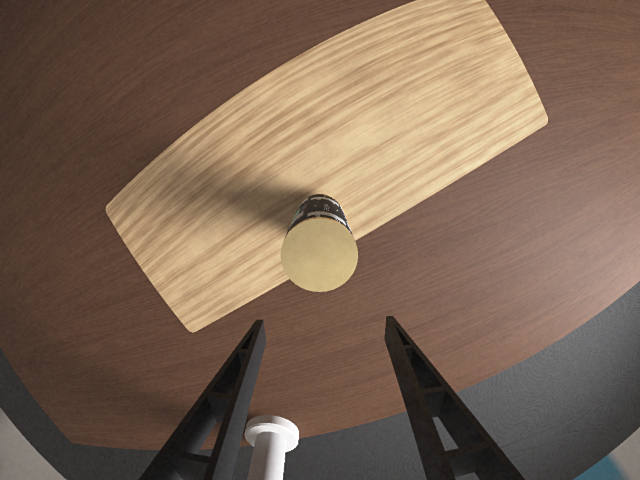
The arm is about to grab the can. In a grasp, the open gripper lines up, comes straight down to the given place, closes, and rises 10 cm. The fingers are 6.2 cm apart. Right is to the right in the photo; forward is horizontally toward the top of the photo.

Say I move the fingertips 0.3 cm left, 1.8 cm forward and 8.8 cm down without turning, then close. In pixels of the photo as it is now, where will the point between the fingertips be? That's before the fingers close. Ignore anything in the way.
(320, 245)

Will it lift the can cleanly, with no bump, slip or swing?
Yes.

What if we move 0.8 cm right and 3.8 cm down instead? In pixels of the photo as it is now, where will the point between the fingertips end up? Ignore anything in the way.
(337, 297)

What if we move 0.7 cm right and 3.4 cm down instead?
(335, 299)
